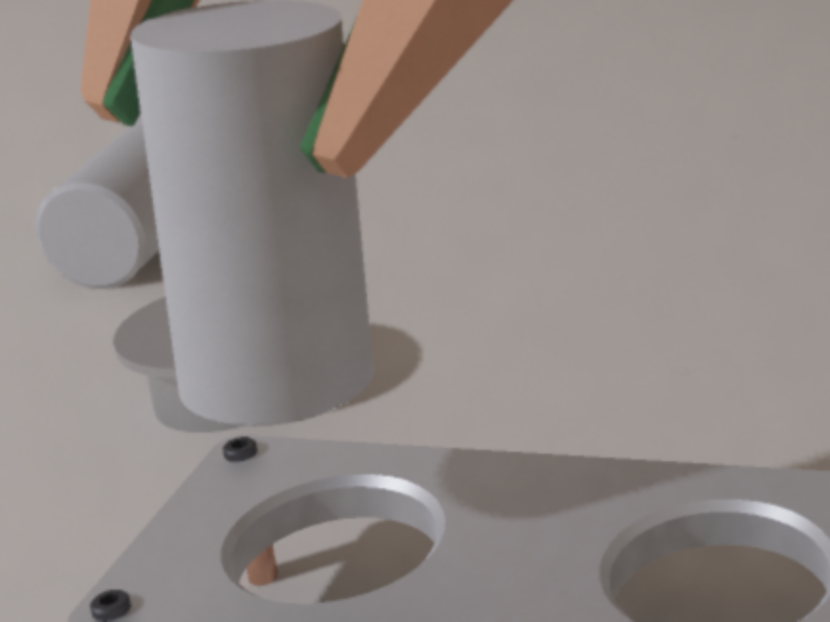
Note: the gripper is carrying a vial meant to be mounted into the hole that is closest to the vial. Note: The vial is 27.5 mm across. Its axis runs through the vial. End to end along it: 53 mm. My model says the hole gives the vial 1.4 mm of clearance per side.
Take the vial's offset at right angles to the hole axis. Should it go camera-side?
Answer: Yes.
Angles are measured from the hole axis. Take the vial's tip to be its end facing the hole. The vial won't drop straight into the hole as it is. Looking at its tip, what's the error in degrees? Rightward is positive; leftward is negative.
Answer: -3°
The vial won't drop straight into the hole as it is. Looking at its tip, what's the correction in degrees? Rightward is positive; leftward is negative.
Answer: +3°
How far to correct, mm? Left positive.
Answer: -4.3 mm
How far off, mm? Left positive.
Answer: 4.3 mm
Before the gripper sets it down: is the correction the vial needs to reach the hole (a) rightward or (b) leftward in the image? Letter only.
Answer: a
